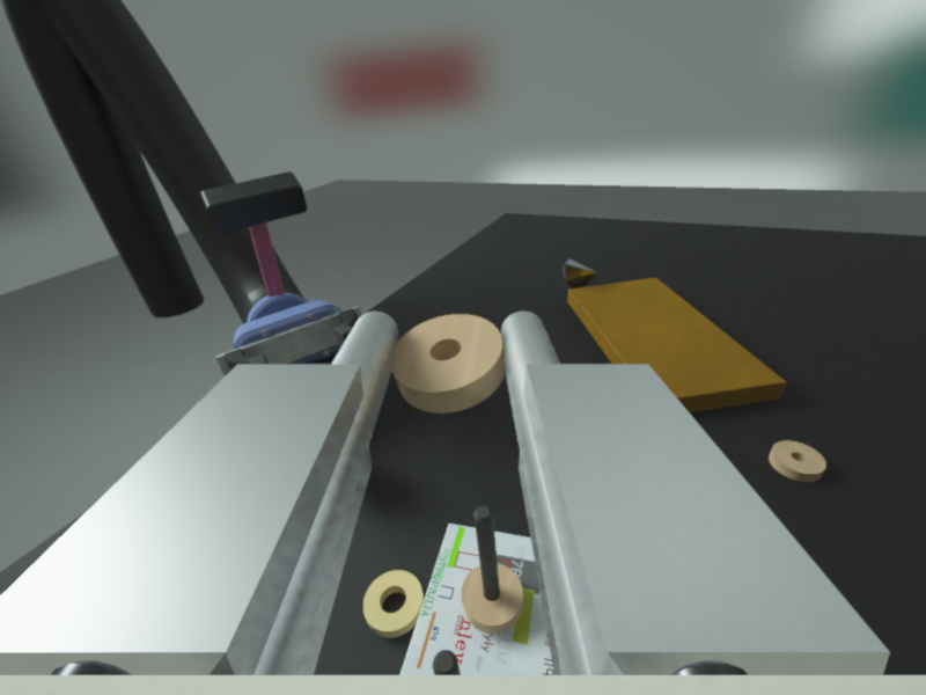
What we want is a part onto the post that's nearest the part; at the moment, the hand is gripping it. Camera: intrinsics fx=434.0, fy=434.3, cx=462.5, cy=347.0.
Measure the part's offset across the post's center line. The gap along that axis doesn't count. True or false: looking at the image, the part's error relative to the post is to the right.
False

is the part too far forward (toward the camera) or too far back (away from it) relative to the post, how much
too far forward, 15 mm

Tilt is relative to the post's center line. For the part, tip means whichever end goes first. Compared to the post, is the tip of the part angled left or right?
Right.

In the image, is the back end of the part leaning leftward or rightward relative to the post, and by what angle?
Leftward, 7°

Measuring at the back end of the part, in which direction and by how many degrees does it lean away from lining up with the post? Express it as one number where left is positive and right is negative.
+7°

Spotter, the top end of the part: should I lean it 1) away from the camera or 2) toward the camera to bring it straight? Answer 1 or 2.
1
